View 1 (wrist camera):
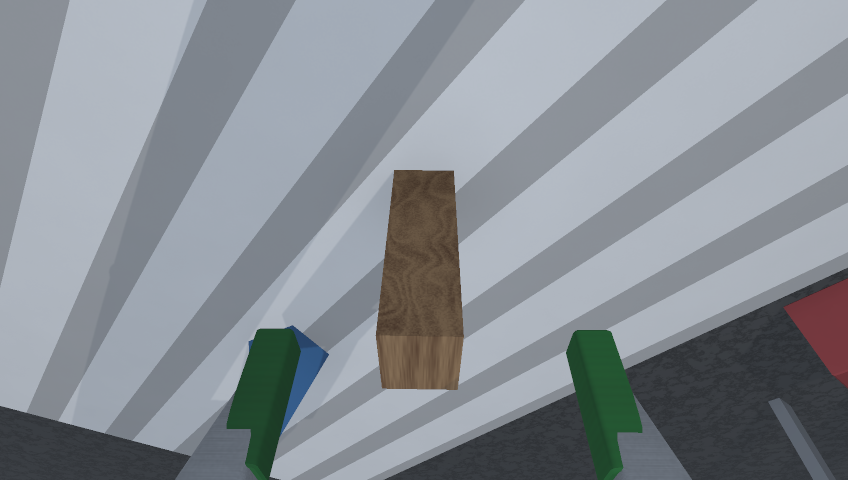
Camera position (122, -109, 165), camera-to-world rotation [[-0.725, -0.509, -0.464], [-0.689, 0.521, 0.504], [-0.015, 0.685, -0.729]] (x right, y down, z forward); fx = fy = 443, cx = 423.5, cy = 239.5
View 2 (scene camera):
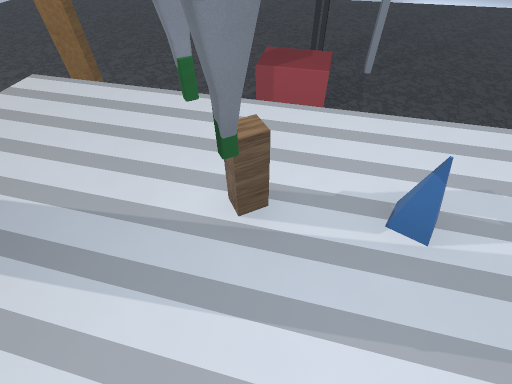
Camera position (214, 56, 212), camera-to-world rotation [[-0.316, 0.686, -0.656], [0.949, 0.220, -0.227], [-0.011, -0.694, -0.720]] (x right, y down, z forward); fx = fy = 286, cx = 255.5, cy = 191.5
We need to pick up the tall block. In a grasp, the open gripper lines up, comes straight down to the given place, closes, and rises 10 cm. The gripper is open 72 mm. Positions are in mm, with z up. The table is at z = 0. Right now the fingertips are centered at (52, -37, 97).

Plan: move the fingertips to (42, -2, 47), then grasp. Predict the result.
It's held firmly, and lifts cleanly.

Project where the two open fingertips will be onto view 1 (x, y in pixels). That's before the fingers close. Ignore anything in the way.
(301, 278) and (481, 279)
